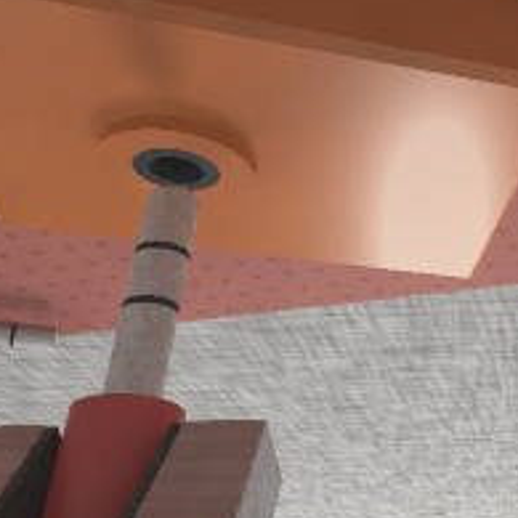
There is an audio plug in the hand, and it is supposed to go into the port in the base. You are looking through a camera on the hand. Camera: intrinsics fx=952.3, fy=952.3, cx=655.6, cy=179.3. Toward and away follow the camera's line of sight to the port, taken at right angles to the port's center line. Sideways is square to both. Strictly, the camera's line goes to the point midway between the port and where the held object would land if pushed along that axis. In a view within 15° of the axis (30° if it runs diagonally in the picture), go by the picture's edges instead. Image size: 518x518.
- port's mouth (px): (176, 169)
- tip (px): (175, 193)
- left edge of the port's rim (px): (148, 164)
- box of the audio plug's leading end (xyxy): [157, 184, 193, 201]
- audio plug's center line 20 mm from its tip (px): (146, 332)
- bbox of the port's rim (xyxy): [148, 156, 203, 182]
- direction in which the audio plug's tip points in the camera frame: [-0.08, -0.85, 0.52]
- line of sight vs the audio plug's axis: 60°
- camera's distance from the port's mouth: 14.8 cm
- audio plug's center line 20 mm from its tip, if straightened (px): (142, 333)
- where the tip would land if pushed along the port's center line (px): (183, 159)
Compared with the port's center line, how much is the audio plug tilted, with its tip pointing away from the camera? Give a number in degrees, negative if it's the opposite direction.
2
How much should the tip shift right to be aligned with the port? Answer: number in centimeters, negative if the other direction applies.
-0.05
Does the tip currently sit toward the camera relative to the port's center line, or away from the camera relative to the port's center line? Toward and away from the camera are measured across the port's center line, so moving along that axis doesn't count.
toward
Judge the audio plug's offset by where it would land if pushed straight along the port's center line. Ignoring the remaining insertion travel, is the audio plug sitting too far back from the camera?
No.
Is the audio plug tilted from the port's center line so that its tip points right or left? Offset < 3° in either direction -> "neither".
neither
